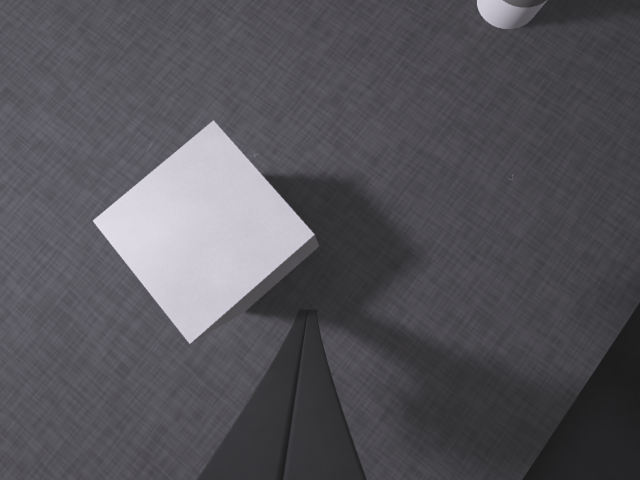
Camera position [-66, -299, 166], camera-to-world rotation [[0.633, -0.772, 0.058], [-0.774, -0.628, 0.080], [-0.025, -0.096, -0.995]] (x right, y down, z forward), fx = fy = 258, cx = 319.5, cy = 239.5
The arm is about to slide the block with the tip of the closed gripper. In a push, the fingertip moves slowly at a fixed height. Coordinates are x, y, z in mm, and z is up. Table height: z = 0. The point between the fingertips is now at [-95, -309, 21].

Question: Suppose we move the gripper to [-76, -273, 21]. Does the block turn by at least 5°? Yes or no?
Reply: Yes

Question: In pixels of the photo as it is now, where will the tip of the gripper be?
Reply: [280, 248]

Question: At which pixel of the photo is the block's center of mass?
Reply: [231, 236]

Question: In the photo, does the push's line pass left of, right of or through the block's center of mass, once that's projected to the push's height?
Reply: Right of it

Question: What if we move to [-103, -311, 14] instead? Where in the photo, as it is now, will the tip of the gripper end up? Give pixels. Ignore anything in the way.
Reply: [303, 327]

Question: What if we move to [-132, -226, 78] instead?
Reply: [45, 277]

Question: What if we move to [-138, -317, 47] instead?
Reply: [255, 419]

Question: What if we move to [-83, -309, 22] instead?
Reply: [322, 299]
